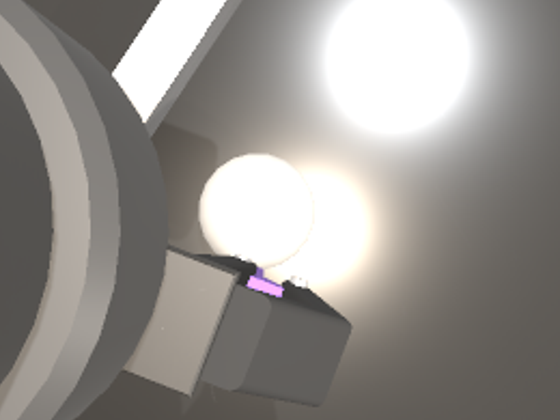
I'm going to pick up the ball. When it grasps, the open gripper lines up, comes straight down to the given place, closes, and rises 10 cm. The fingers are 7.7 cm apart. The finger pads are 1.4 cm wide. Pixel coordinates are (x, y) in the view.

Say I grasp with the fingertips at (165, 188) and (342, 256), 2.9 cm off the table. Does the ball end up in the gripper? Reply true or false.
true
